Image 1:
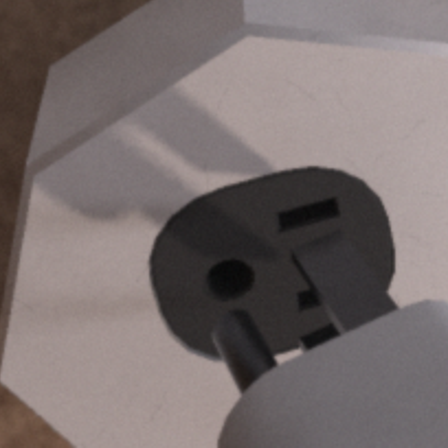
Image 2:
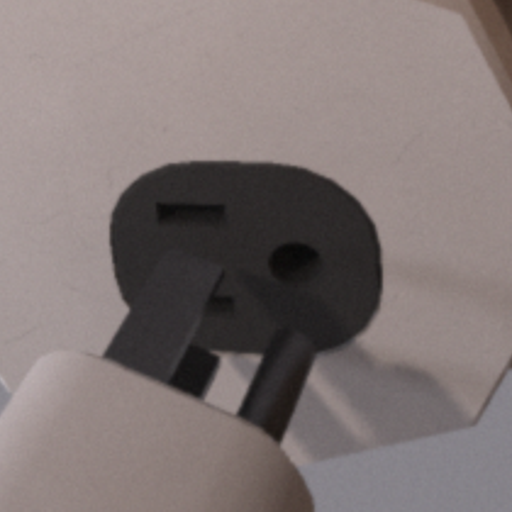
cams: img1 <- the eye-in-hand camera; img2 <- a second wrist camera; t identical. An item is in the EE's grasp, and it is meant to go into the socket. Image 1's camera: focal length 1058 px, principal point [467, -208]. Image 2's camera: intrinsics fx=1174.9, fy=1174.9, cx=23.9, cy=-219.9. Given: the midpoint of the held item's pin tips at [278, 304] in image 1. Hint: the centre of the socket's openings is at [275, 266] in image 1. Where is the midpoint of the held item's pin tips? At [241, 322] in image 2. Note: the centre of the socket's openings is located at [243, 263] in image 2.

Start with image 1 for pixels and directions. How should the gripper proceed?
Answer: Tilt the item's rear end 18° left, pivoting on its leading end. Twist it 7° counterclockwise, as seen from its rear end. Shift the item 0.11 cm to the far side. Then guide it straight in.
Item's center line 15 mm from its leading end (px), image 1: [331, 390]
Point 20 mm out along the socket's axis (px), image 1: [288, 397]
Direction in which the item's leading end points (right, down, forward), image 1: [-0.52, -0.22, 0.83]
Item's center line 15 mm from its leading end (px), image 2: [186, 433]
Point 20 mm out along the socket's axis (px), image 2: [235, 413]
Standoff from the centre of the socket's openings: 0.75 cm
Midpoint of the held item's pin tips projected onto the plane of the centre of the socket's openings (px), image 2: [244, 270]
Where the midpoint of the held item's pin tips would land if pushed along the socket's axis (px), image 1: [274, 260]

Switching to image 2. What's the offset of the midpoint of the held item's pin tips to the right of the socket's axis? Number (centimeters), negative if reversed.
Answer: +0.01
